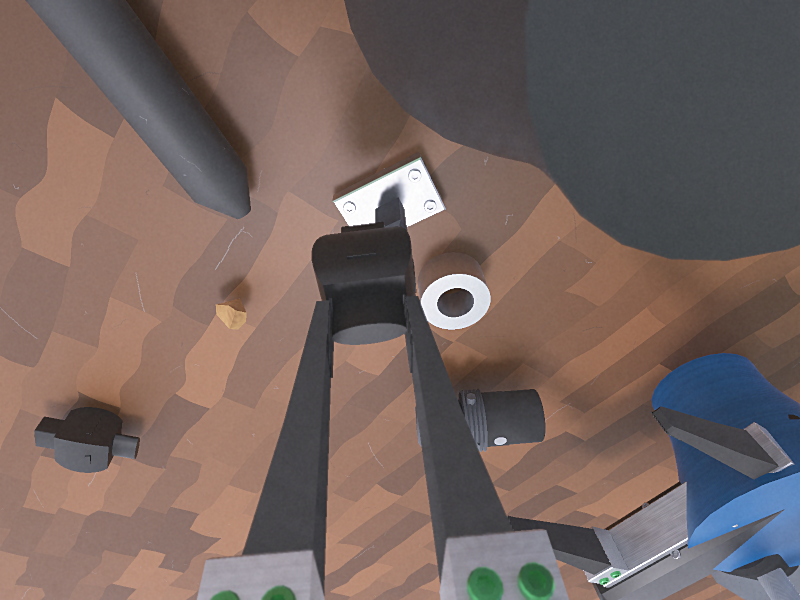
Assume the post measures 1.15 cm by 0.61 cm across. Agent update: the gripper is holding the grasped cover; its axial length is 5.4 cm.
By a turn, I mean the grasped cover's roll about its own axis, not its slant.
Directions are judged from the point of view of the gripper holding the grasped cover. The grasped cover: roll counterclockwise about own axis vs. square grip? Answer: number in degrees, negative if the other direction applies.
5.3
